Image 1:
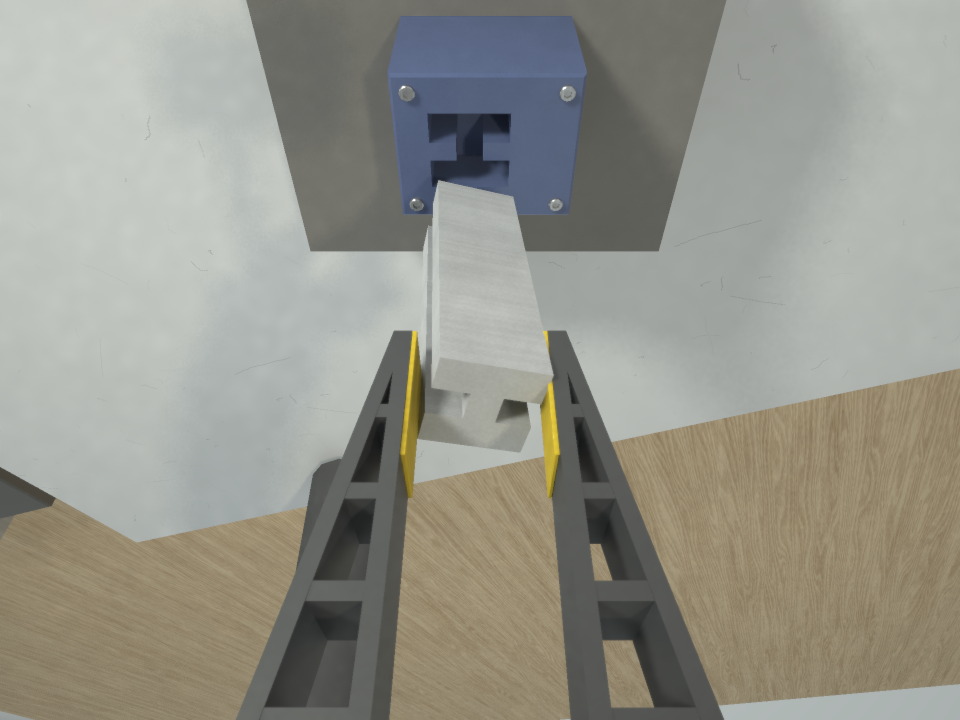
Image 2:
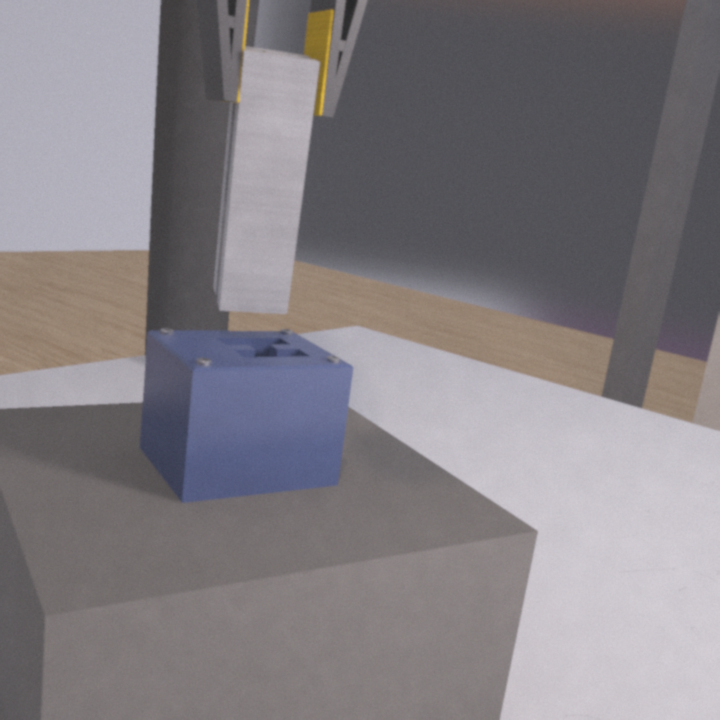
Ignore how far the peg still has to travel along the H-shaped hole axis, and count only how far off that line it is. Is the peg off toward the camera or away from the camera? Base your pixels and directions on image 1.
away from the camera
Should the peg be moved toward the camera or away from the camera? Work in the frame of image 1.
toward the camera
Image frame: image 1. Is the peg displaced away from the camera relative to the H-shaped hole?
Yes
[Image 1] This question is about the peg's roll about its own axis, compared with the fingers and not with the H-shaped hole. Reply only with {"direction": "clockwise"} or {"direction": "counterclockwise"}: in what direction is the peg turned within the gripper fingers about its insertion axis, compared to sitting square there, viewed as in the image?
{"direction": "clockwise"}
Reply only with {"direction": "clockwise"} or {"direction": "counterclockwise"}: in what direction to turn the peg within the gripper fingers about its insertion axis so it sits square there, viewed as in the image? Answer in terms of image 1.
{"direction": "counterclockwise"}
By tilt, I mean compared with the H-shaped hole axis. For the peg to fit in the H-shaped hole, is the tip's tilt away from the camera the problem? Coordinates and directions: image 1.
Yes
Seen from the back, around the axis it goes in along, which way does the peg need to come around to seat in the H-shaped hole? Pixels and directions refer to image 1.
Counterclockwise
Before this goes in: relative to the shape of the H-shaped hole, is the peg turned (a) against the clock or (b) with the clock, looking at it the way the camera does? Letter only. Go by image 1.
b
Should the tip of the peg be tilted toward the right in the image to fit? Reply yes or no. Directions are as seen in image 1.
yes
